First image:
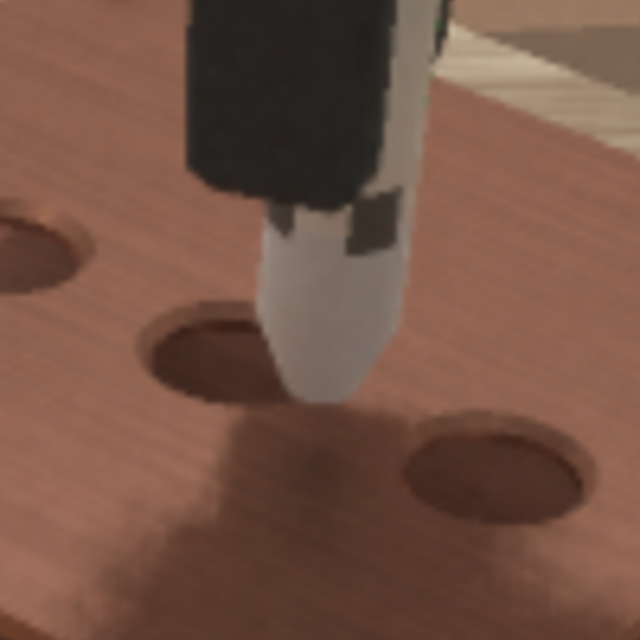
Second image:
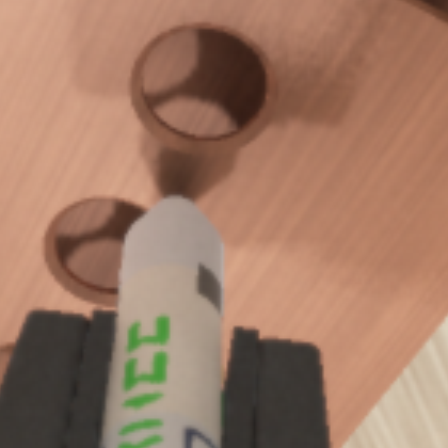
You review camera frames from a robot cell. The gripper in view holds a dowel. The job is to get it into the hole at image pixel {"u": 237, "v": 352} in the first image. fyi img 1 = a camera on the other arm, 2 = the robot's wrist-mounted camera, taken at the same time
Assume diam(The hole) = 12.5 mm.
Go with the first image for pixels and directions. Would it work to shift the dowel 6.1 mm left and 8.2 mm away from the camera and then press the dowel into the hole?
No. Tilt the dowel's tail end 3 degrees away from the camera, pivoting on its leading end. Then make that move, and guide it straight in.
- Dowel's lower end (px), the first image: (320, 383)
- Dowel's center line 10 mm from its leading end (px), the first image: (333, 263)
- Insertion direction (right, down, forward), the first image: [-0.12, 0.85, 0.52]
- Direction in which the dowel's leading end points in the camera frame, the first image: [-0.13, 0.82, 0.55]
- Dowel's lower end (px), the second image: (175, 217)
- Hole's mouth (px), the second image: (110, 253)
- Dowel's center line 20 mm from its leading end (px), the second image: (168, 338)
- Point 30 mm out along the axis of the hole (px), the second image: (73, 446)
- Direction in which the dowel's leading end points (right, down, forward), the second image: [0.02, -0.63, 0.78]
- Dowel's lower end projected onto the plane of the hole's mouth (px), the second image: (178, 201)
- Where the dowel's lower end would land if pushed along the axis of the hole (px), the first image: (317, 419)
